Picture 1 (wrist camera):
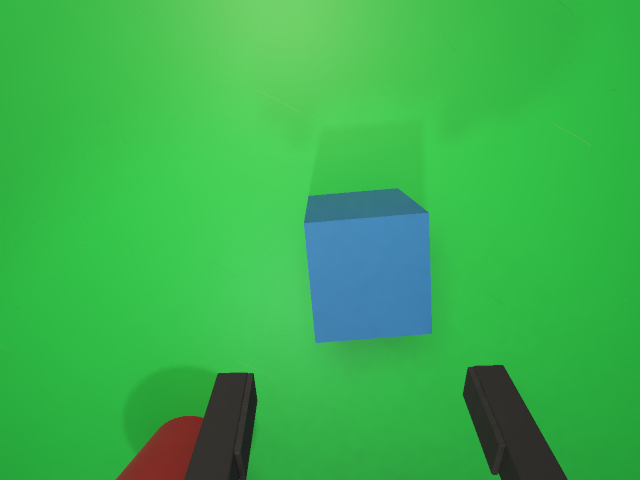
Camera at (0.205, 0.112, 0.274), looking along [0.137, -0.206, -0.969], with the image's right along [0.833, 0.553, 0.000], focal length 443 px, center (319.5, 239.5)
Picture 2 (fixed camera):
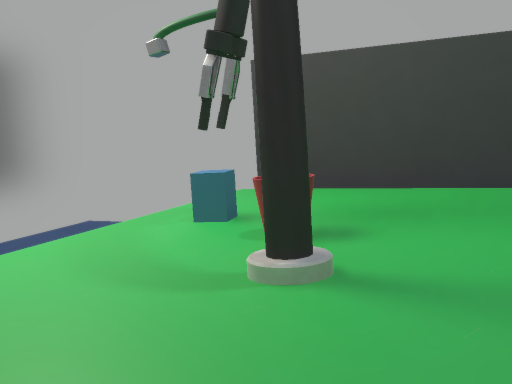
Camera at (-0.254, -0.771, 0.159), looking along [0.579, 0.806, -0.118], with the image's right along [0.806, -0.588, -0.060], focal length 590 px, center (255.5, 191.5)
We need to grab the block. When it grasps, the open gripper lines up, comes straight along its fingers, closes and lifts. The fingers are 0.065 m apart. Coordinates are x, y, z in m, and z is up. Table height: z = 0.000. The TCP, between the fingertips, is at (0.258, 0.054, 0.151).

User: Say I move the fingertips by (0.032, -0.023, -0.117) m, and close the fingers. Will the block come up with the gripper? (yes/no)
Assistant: no
